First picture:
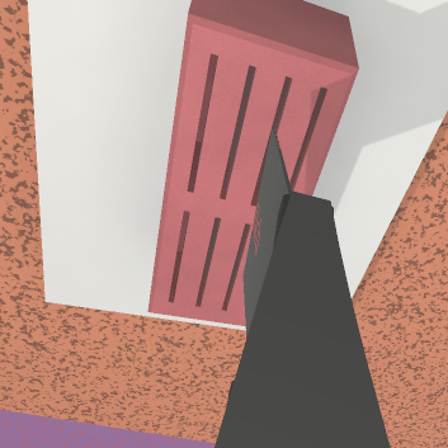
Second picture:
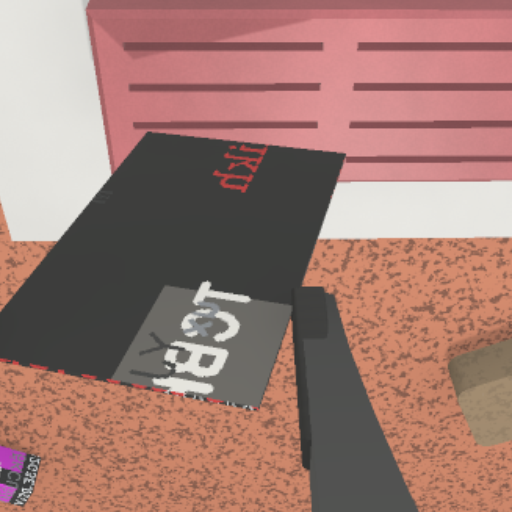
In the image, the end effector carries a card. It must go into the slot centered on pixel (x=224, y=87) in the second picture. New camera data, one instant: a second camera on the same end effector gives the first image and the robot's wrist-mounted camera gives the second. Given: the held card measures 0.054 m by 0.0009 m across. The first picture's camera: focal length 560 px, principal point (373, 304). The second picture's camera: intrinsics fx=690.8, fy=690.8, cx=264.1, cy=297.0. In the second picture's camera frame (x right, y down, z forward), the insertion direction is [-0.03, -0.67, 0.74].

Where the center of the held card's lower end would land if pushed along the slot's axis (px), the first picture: (259, 158)
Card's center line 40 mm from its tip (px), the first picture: (265, 263)
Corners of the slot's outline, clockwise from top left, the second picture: (128, 83), (320, 83), (320, 91), (129, 91)
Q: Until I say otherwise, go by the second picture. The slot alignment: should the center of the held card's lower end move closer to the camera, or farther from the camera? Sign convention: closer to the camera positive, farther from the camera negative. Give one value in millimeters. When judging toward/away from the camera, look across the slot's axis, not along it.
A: 2
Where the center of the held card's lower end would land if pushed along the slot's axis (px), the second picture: (243, 95)
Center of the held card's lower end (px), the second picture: (244, 143)
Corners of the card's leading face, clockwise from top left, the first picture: (271, 130), (274, 131), (246, 272), (243, 271)
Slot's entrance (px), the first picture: (269, 147)
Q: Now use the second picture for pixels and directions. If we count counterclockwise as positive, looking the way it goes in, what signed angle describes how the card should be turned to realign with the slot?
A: -1.9°
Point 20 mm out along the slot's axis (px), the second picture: (223, 120)
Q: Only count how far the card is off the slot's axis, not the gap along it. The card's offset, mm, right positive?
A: 5 mm
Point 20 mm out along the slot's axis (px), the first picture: (269, 180)
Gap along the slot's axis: 28 mm
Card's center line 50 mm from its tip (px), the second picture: (178, 256)
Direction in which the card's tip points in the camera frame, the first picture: [-0.22, -0.54, 0.81]
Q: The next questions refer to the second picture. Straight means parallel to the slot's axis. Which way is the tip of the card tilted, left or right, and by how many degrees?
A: Right, 16.4 degrees
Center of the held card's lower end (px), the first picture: (257, 206)
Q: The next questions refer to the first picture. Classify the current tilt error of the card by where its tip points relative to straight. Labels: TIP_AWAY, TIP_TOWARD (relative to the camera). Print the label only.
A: TIP_AWAY
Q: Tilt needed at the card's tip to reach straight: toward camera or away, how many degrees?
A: Toward, 15.9°
